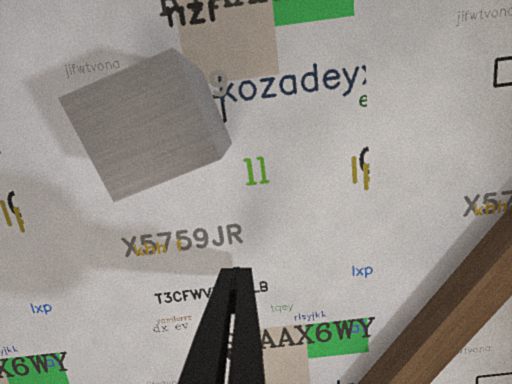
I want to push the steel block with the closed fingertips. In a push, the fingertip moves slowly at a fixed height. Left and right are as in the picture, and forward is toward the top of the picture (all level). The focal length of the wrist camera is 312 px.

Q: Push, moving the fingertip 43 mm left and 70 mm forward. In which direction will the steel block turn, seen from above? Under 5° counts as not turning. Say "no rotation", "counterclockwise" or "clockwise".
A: clockwise

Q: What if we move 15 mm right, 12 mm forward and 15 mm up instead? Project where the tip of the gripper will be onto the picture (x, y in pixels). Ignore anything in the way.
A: [267, 270]

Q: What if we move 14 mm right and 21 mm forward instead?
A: [265, 239]
